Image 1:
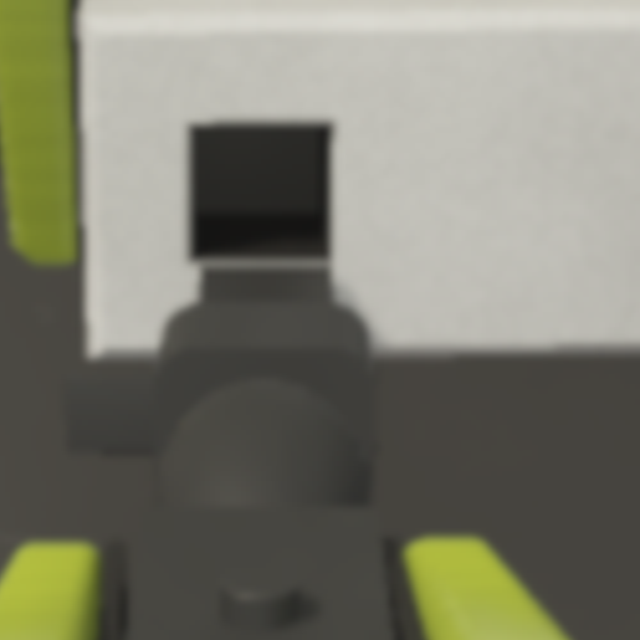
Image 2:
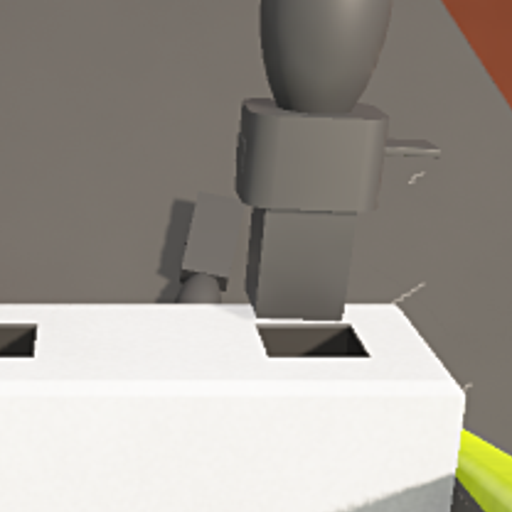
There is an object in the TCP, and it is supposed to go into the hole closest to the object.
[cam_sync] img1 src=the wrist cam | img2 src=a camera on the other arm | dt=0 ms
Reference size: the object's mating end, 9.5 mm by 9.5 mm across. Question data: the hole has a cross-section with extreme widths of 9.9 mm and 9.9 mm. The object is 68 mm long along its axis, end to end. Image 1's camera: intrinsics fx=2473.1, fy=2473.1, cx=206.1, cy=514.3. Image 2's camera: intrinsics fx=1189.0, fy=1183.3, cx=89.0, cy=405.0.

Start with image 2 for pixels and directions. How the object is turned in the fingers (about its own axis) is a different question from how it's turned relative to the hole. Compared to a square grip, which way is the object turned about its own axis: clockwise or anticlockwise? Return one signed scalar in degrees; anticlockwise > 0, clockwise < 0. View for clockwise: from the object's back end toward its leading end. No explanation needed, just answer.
0

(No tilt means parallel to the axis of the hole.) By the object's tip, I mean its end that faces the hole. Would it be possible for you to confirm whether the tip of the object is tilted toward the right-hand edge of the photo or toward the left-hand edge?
It is tilted toward the left-hand edge.

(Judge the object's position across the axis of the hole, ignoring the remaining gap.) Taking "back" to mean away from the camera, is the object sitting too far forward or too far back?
too far back
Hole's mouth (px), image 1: (260, 192)
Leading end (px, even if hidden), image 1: (266, 327)
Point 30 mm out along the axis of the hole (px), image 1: (276, 326)
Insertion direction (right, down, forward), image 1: [-0.01, -0.39, 0.92]
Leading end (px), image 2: (291, 307)
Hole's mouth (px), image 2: (310, 340)
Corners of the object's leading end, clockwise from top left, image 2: (246, 293), (324, 296), (340, 321), (256, 318)
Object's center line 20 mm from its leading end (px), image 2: (312, 125)
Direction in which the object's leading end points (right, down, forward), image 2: [-0.04, 0.92, 0.39]
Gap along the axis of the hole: 0 mm
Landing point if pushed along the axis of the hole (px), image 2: (291, 310)
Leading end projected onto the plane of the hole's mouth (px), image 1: (266, 325)

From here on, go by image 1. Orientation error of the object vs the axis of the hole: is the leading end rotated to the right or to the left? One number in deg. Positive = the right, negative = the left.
2

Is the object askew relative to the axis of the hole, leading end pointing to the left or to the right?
Right
